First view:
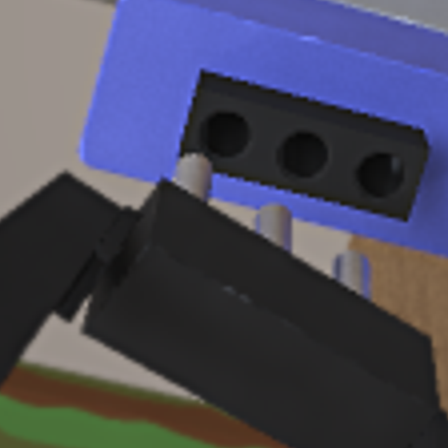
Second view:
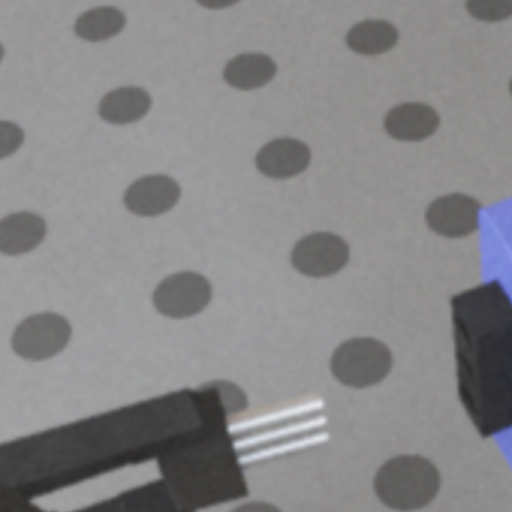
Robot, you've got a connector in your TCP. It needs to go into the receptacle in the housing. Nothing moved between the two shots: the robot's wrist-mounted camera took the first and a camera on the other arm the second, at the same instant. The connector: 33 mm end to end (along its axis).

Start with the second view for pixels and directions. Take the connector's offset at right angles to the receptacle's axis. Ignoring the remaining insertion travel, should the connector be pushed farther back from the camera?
Yes.

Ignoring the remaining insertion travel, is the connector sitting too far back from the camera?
No.

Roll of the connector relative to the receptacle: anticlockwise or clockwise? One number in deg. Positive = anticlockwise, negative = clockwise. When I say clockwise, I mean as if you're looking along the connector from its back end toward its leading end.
-19

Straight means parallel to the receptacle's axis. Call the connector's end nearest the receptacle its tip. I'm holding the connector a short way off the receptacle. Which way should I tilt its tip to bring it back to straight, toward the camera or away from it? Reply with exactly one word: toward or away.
away

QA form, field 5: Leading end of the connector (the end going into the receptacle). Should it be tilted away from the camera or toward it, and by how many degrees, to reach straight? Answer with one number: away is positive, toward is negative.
5°

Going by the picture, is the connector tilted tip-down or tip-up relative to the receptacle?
tip-down

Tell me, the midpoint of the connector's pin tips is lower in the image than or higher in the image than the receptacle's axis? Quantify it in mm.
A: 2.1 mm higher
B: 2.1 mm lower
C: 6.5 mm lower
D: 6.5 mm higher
A

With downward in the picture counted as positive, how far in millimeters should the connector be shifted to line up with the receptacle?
+2.1 mm

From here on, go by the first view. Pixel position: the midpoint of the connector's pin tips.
(273, 219)

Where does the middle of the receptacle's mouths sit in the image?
(304, 156)

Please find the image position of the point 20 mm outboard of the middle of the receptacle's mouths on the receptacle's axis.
(308, 202)

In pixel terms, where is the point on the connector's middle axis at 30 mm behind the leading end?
(265, 357)

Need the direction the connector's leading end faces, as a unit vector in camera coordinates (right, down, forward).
[-0.08, -0.37, 0.92]

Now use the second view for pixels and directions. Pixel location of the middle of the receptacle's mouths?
(466, 370)

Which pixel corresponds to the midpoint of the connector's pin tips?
(323, 418)

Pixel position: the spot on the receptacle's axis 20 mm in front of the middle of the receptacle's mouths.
(379, 406)

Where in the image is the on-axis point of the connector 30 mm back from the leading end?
(178, 459)

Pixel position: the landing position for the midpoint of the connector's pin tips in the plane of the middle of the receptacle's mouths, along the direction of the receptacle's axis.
(467, 358)

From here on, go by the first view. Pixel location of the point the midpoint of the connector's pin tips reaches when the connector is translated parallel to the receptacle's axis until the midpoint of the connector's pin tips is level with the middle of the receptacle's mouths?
(273, 142)

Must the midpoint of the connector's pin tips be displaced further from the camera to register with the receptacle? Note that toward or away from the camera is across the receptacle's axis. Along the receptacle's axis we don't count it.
yes

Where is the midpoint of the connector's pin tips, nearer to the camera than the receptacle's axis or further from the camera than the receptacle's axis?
nearer
